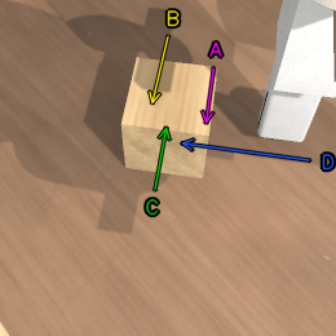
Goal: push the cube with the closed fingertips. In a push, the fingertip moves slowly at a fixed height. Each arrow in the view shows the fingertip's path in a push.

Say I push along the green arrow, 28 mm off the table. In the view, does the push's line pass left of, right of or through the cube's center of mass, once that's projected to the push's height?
Through it

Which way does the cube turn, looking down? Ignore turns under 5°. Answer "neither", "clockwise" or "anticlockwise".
neither
